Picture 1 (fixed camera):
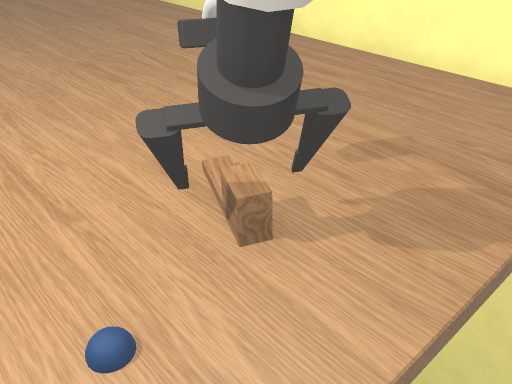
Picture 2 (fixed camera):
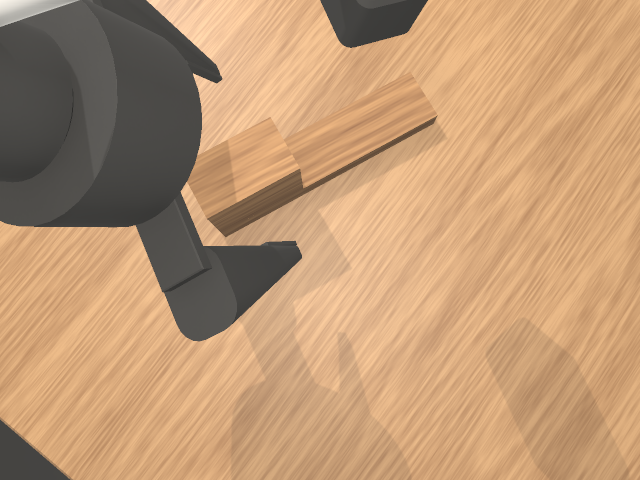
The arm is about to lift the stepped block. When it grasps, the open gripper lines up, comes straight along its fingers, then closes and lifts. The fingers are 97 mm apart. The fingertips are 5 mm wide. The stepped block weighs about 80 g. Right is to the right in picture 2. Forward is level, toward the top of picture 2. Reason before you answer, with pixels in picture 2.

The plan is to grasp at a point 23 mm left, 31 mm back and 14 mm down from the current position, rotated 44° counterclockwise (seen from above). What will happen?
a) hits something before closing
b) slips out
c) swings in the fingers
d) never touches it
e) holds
Open fingertips: (133, 191) and (297, 254)
Their height above the table: 35 mm
Way in: clear.
The fingers overlap it by 8 mm from their tips.
They meet a corner or a slope.
That's too steep for friction to hold.
Answer: b
